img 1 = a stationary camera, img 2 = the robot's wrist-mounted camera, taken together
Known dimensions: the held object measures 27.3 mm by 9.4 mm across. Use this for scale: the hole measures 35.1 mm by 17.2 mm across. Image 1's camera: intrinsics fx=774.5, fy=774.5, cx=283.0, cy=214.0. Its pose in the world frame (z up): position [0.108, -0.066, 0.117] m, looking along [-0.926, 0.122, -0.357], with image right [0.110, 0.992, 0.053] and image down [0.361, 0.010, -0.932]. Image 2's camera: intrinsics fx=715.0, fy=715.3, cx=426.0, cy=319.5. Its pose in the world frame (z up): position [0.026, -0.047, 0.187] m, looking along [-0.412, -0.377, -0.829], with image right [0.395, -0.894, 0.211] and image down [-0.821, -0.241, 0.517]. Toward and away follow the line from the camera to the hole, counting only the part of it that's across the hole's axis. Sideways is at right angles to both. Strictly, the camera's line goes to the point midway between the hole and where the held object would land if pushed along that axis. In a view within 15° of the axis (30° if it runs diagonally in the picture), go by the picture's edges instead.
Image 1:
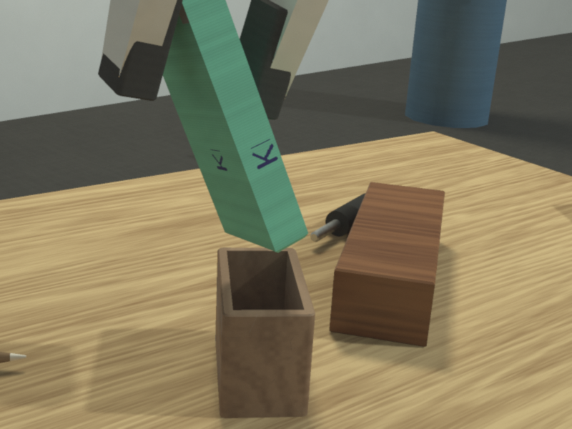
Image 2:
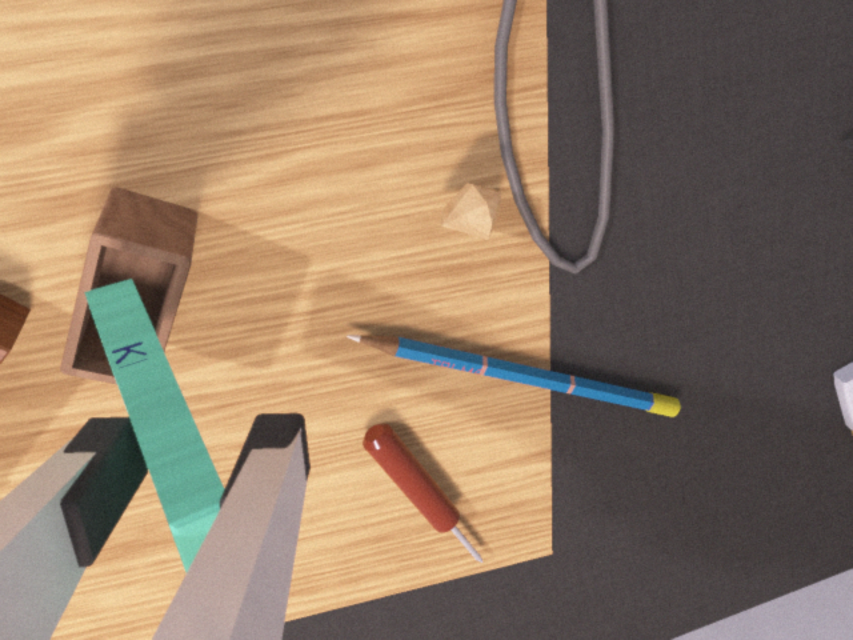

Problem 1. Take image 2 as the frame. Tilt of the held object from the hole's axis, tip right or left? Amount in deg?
21.7° left
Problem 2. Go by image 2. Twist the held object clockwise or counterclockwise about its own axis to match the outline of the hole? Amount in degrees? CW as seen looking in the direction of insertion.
24.9° clockwise
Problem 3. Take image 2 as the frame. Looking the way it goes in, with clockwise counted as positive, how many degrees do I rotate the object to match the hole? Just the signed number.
+24.9
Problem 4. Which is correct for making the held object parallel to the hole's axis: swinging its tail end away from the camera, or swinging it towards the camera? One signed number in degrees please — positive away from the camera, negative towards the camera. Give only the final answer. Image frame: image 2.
-3.2
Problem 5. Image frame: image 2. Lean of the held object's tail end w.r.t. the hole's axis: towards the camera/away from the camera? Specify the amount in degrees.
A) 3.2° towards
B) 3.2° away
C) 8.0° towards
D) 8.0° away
B
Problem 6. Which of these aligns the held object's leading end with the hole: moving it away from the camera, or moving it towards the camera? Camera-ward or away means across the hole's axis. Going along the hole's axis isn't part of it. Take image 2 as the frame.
away
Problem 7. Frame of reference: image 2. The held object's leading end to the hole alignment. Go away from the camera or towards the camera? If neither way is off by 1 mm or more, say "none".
away
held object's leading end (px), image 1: (265, 236)
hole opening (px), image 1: (262, 277)
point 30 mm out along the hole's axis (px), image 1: (267, 168)
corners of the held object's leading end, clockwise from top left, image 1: (230, 234), (254, 221), (304, 237), (278, 252)
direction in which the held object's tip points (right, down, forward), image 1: [0.32, 0.89, 0.33]
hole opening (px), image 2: (124, 318)
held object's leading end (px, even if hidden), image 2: (122, 330)
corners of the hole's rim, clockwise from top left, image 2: (101, 245), (179, 265), (144, 382), (71, 368)
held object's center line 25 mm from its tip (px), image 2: (153, 407)
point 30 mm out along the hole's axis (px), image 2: (103, 393)
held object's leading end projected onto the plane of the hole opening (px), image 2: (131, 298)
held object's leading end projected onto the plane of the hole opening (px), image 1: (263, 287)
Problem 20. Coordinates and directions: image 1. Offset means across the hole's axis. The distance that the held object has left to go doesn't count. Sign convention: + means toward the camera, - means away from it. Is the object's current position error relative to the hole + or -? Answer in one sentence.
The error is +.
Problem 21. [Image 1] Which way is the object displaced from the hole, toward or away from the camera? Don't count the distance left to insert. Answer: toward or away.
toward
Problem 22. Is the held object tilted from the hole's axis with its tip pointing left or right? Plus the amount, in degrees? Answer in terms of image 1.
21.9° right
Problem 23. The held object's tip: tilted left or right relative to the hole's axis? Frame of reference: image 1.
right
